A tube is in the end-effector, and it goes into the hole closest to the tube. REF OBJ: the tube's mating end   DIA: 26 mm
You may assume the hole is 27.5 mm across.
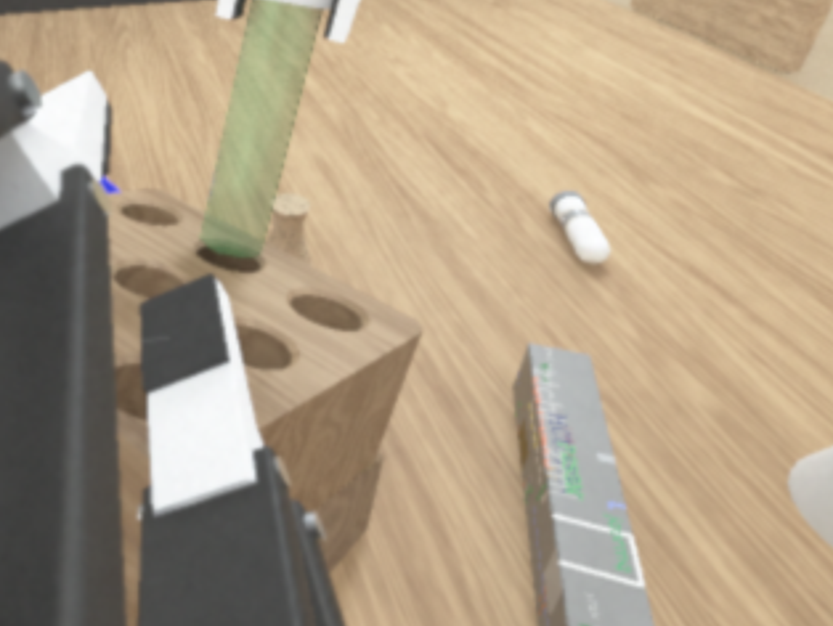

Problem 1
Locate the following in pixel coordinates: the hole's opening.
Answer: (229, 255)
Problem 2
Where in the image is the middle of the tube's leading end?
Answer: (230, 245)
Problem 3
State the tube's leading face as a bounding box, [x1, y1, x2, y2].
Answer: [202, 233, 258, 257]
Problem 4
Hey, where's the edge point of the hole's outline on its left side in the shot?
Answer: (197, 246)
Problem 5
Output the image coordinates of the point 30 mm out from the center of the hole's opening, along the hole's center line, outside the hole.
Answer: (246, 188)
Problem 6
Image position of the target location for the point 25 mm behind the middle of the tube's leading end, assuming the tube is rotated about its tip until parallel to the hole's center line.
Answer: (244, 189)
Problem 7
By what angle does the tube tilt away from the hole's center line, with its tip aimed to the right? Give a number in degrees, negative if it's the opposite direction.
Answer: +1
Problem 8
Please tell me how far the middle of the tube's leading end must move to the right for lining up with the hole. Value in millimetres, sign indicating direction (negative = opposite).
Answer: +1
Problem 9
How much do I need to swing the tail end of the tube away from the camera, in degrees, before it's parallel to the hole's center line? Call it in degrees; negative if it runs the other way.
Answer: -1
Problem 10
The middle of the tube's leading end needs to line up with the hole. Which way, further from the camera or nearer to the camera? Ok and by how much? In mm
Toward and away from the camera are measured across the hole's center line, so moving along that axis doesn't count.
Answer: Hard to tell from this view: probably between 3 mm nearer and 10 mm further. I'd look again from closer, or from another side.
